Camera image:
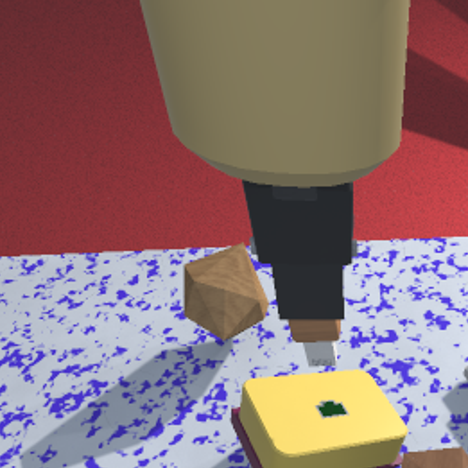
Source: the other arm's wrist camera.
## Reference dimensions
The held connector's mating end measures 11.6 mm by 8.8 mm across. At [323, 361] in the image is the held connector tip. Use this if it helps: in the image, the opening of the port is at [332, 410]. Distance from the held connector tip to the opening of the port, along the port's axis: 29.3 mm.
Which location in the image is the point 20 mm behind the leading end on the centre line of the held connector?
[315, 322]
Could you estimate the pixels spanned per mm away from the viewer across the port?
1.4
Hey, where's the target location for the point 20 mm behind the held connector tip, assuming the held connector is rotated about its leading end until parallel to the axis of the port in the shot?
[332, 320]
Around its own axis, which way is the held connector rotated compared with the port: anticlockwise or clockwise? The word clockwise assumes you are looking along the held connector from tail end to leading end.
clockwise
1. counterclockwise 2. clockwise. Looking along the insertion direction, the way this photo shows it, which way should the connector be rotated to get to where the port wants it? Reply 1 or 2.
1
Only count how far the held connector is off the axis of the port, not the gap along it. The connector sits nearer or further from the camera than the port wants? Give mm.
Nearer, 5.4 mm.
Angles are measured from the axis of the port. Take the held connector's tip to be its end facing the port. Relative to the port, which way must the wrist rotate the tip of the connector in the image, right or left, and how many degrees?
Left, 18 degrees
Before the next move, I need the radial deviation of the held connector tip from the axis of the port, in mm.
10.4 mm
